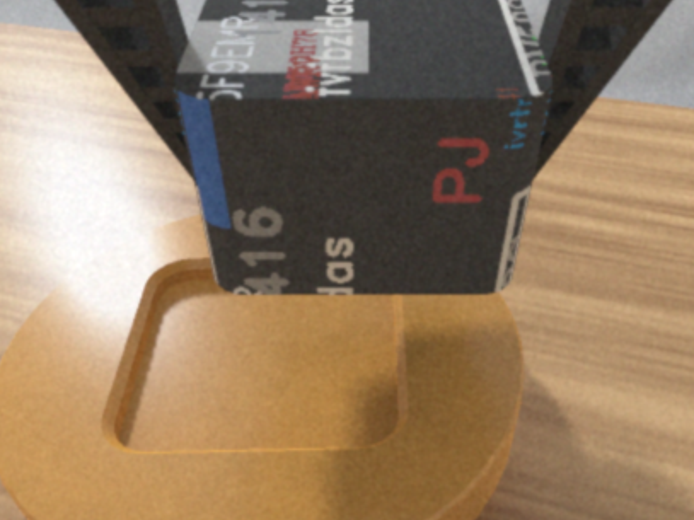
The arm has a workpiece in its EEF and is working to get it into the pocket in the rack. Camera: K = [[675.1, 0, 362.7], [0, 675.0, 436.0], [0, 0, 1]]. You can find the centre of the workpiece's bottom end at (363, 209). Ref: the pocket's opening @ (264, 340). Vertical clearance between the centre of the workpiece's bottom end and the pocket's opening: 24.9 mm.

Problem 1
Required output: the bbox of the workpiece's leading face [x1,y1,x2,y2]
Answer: [209, 141, 517, 295]

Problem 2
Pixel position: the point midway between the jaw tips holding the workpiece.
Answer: (363, 180)

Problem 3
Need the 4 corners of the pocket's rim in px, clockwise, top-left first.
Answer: (158, 263), (392, 256), (400, 440), (101, 446)

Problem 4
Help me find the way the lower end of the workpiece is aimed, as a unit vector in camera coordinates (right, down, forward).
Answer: [0.00, 0.63, 0.78]

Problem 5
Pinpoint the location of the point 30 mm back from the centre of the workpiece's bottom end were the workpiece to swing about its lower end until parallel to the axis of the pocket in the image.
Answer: (357, 58)

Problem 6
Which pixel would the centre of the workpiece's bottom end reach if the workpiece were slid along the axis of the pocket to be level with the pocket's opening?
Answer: (366, 301)

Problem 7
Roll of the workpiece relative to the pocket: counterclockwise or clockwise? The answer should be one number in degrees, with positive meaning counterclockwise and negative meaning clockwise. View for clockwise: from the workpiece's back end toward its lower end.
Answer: 0

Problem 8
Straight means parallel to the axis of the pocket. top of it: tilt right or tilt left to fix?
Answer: left

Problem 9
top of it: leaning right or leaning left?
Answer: right

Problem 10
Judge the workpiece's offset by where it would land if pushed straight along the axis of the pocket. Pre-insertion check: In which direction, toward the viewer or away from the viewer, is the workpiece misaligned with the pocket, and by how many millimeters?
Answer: Away from the viewer, 9.7 mm

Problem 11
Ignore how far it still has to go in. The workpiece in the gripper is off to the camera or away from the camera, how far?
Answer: Away from the camera, 9.7 mm.
